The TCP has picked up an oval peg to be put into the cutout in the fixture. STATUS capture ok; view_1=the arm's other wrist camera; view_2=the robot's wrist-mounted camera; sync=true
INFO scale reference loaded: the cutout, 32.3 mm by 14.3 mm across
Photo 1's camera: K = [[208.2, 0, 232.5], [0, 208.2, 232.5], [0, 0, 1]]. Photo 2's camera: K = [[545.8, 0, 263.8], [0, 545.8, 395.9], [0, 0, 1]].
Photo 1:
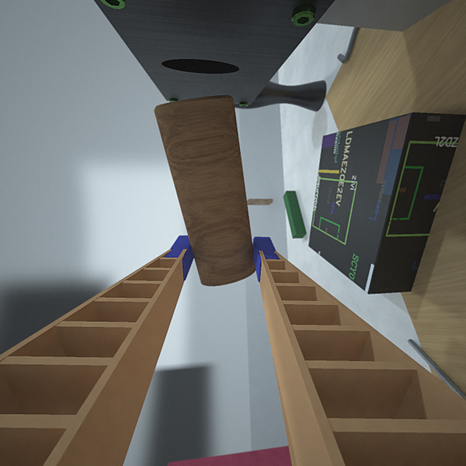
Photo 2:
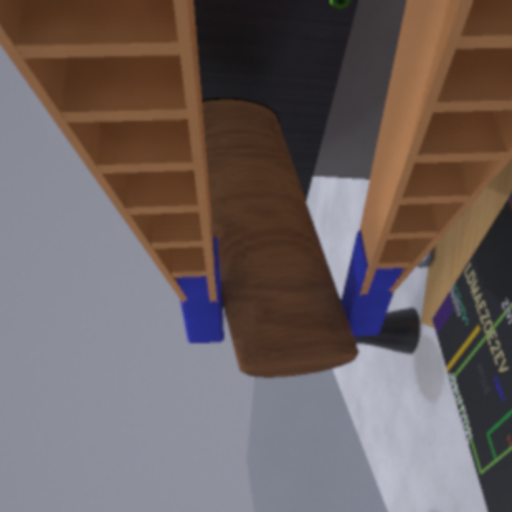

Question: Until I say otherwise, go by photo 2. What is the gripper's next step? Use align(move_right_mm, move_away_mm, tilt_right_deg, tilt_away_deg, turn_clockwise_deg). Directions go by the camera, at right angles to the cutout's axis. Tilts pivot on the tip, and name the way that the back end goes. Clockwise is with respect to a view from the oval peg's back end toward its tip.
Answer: align(1.7, 10.3, -10, -5, -5)
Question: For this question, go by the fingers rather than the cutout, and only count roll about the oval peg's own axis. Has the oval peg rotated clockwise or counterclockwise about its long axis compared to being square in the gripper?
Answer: Clockwise
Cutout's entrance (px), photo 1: (201, 66)
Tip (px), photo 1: (193, 101)
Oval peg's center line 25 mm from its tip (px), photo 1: (206, 166)
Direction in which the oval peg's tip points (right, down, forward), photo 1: [-0.15, -0.90, -0.41]
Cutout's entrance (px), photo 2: (232, 117)
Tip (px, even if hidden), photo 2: (227, 118)
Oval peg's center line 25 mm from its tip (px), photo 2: (245, 179)
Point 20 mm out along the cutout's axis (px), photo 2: (235, 158)
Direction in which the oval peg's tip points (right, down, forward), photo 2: [-0.24, -0.90, 0.37]
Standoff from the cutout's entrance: 14.6 mm
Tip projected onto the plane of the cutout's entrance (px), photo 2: (225, 88)
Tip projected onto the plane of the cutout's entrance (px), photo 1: (192, 55)
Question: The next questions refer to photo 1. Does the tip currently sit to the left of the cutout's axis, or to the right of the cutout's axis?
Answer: Left
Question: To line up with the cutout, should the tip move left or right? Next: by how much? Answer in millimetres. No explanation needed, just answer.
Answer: 3.4 mm right
